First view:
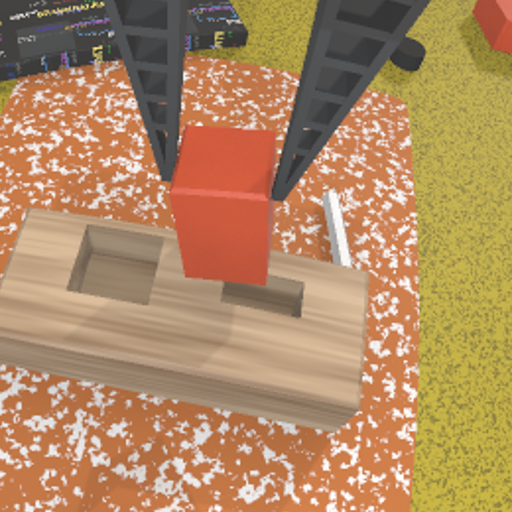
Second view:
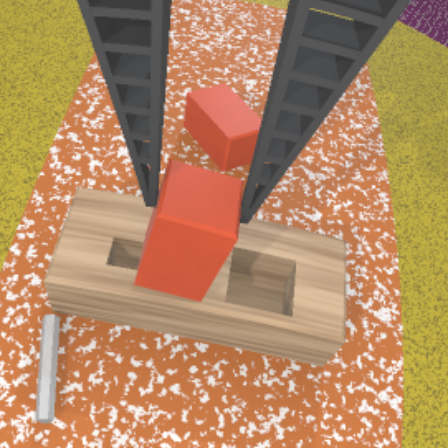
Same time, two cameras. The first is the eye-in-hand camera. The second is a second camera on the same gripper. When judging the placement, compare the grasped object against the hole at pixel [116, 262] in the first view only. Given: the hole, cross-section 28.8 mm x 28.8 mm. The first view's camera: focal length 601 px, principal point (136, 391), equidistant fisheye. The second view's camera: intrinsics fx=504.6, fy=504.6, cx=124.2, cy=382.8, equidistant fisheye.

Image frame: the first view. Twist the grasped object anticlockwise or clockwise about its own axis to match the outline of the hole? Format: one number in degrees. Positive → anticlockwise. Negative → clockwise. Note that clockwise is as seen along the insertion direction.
-1

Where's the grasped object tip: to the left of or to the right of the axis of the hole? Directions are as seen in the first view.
right

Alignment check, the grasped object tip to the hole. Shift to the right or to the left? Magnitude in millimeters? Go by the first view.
39.0 mm left

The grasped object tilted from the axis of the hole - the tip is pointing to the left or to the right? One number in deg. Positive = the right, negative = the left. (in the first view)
9

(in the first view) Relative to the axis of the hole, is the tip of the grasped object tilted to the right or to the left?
right

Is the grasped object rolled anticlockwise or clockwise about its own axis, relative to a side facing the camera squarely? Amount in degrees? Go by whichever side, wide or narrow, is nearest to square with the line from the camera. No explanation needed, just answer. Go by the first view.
10° clockwise
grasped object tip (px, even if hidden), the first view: (230, 250)
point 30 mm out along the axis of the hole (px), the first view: (112, 211)
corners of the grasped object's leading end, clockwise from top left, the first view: (200, 218), (269, 224), (262, 284), (189, 276)
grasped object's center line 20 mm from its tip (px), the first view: (228, 214)
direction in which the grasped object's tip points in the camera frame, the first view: [0.17, 0.36, 0.92]
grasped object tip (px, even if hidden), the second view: (172, 266)
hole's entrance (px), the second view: (262, 280)
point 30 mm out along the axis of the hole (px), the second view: (279, 239)
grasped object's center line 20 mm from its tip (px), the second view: (184, 238)
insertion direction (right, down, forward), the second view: [0.01, 0.34, 0.94]
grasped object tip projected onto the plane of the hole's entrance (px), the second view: (170, 278)
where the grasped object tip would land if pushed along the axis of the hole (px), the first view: (227, 263)

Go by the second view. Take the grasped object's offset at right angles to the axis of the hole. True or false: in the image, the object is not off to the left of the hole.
False

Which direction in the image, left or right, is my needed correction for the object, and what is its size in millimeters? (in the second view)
Right, 37.3 mm

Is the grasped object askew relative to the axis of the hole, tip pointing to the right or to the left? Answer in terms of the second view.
left
